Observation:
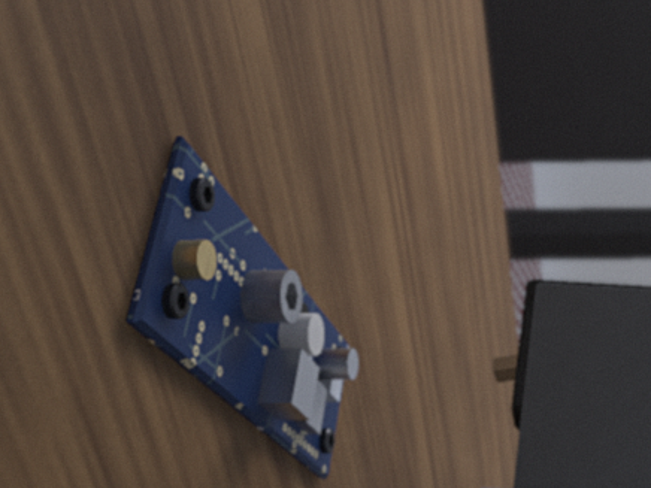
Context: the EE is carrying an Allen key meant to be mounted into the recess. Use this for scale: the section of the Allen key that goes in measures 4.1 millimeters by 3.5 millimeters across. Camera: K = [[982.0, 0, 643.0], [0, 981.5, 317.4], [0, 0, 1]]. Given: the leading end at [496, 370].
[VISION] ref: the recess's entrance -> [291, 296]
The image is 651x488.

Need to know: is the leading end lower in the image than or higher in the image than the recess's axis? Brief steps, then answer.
Leading end at [496, 370], recess at [291, 296]
Gap along the axis ≈ 31.4 mm
Pushed straight in, it lands at [279, 370]
Its miss has a component of 73.9 px down in the image
Scale that way ≈ 6.87 px/mm
Offset = 73.9 / 6.87 = 10.8 mm
=> Lower

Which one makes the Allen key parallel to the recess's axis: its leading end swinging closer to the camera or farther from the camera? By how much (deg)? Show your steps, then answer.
Leading end at [496, 370]
10 mm back along its center line: [563, 359]
If it were straight, that would be at [567, 370]
The difference has a component of 1.6 px closer to the camera
At about 0.97 px/mm, that's 1.6 / 0.97 = 1.6 mm
Its back end leans asin(1.6 / 10) = 9° that way, so its leading end points farther from the camera
=> Closer, 9 degrees

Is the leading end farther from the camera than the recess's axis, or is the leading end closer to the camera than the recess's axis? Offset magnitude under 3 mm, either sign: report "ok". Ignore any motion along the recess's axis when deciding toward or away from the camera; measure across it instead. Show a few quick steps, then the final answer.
Leading end at [496, 370], recess at [291, 296]
Gap along the axis ≈ 31.4 mm
Pushed straight in, it lands at [279, 370]
Its miss has a component of 12.5 px closer to the camera
Scale that way ≈ 2.86 px/mm
Offset = 12.5 / 2.86 = 4.4 mm
=> Closer
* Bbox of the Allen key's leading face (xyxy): [491, 357, 501, 382]
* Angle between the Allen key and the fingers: 94 degrees
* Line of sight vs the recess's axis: 67 degrees
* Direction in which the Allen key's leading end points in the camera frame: [-0.96, 0.16, 0.22]
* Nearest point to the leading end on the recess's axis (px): [502, 295]
